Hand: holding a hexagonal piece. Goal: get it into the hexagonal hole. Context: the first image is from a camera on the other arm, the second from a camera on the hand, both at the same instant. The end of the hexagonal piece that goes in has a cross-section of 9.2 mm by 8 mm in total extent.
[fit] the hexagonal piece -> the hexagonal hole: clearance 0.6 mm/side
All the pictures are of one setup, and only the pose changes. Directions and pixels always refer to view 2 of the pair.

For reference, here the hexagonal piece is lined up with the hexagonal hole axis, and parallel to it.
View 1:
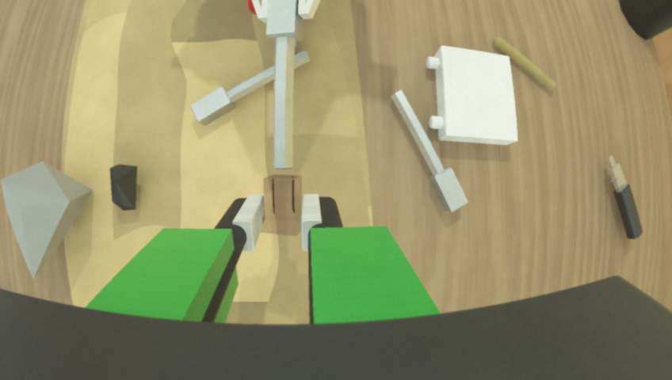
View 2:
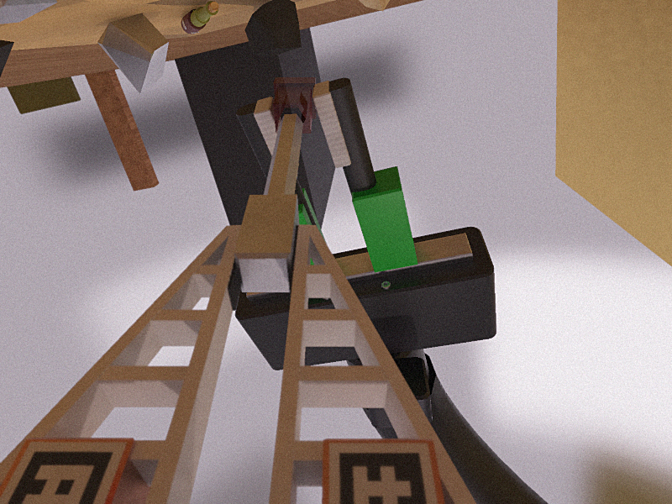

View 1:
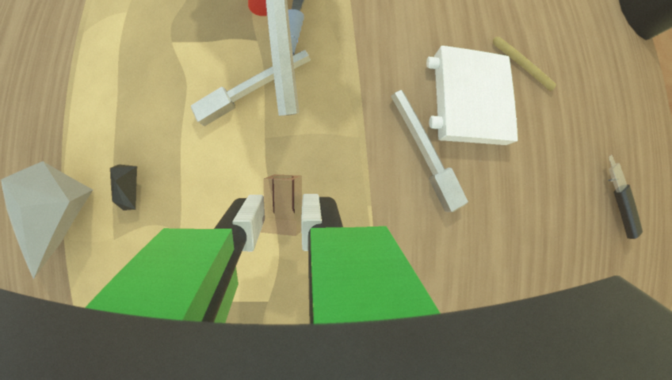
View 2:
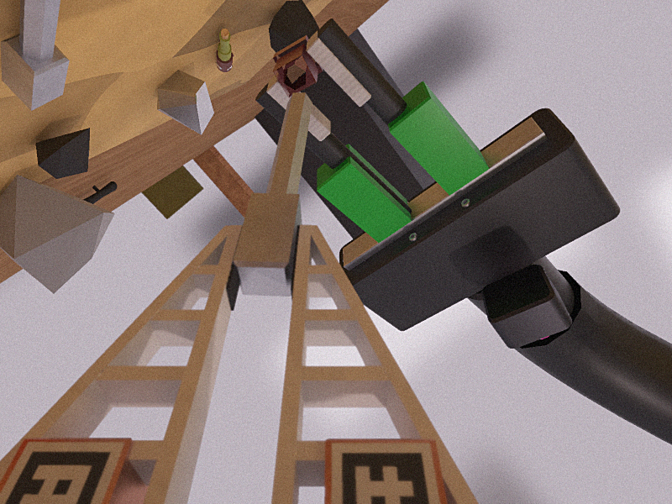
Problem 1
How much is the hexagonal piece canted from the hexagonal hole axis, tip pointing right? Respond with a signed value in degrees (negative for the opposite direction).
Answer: 0
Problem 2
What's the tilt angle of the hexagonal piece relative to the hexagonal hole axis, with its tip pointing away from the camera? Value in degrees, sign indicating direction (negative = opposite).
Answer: -9
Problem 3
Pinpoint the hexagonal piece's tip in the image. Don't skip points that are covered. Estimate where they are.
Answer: (300, 102)
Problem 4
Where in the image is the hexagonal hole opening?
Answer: (294, 77)
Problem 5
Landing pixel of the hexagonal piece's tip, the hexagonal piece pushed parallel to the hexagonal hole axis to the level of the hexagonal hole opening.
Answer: (304, 78)
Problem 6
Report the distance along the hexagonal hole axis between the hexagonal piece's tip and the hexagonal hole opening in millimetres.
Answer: 27.6 mm

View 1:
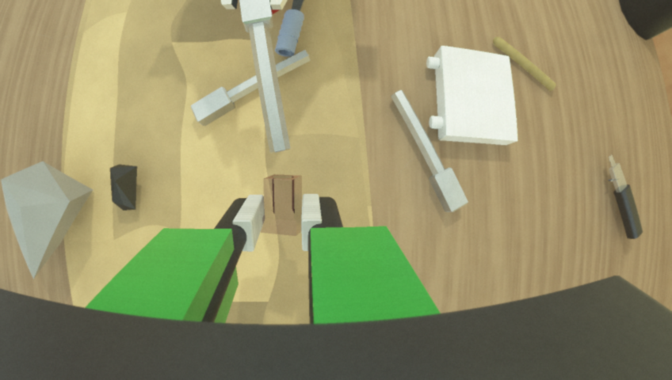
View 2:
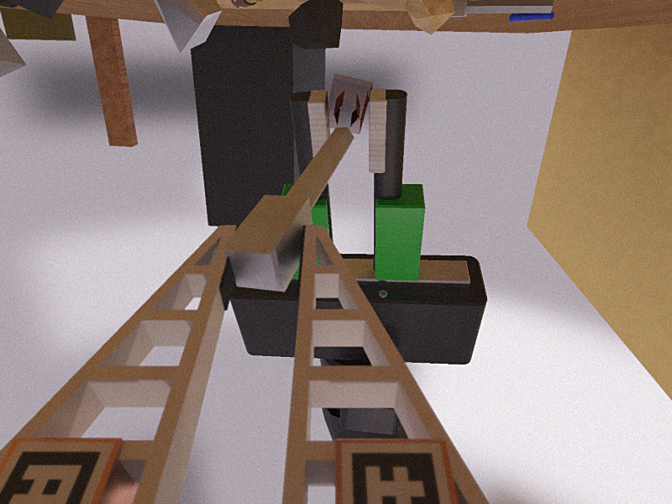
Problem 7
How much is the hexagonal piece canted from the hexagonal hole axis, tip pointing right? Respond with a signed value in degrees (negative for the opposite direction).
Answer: +12
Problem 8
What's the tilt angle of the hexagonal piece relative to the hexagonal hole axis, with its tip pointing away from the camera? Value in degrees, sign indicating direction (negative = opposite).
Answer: +2
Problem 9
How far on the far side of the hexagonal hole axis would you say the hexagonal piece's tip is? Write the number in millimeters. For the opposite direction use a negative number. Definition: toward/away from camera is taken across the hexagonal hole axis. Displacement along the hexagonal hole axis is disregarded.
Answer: +3.3
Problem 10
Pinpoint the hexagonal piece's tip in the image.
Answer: (343, 136)
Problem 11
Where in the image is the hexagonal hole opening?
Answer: (346, 116)
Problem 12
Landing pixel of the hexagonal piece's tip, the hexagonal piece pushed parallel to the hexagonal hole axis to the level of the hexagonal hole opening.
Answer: (344, 124)
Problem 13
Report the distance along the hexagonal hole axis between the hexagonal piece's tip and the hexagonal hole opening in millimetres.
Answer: 11.7 mm
